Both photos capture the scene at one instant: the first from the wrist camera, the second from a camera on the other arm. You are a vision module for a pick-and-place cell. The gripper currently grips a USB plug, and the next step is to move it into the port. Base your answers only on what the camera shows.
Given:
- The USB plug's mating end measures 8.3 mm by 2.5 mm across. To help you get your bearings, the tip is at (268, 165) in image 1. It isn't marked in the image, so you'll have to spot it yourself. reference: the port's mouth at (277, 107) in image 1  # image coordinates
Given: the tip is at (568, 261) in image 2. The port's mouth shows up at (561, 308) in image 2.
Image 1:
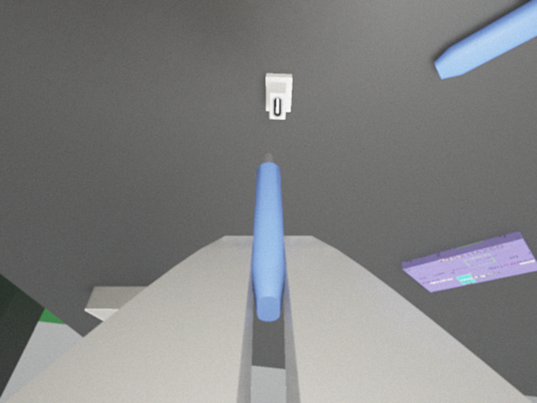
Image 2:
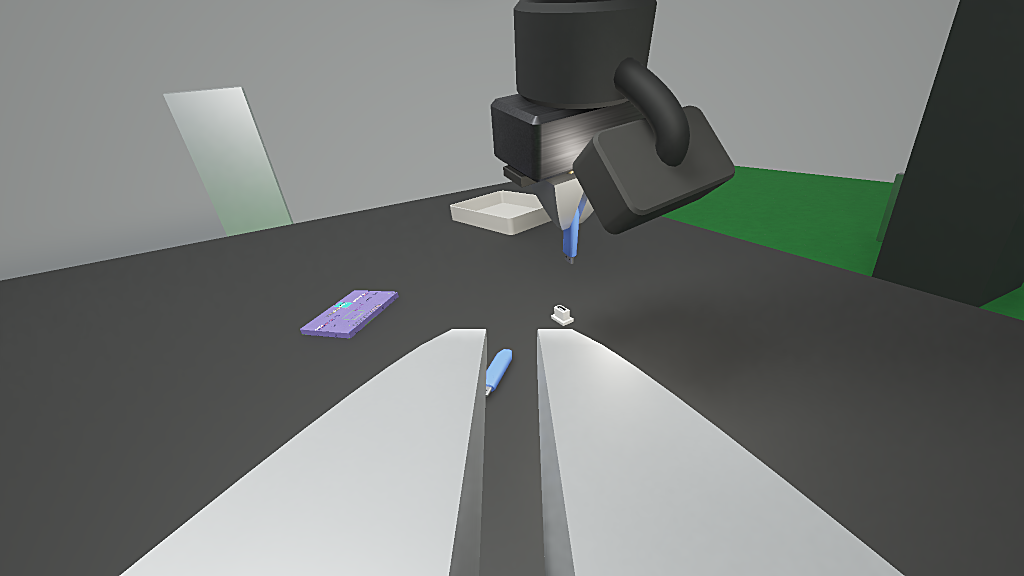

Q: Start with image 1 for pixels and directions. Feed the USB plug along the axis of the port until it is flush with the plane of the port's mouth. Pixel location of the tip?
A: (277, 77)
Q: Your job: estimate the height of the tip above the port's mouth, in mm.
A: 43.9 mm
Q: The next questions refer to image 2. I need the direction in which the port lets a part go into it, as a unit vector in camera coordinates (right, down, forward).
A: [0.11, 0.89, 0.43]
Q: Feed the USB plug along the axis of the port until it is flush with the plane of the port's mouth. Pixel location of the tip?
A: (571, 314)
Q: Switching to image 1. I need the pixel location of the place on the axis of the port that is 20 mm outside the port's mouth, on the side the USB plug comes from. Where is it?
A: (274, 141)
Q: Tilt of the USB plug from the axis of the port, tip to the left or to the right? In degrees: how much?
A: left, 3.3°
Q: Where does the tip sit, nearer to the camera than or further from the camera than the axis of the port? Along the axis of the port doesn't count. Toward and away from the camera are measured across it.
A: nearer
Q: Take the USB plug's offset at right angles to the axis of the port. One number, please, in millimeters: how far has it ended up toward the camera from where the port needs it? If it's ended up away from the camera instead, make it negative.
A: +12.6 mm
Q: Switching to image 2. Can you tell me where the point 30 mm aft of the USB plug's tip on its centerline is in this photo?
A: (571, 224)
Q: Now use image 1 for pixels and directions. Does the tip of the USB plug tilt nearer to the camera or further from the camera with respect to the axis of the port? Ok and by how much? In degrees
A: further, 14.8°
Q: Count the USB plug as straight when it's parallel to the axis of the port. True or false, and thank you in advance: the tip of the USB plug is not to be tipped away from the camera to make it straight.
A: True
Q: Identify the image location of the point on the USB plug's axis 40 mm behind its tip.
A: (268, 282)
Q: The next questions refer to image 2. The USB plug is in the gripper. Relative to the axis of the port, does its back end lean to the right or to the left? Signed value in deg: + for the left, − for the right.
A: -5.0
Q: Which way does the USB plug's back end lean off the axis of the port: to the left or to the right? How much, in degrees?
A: right, 5.0°
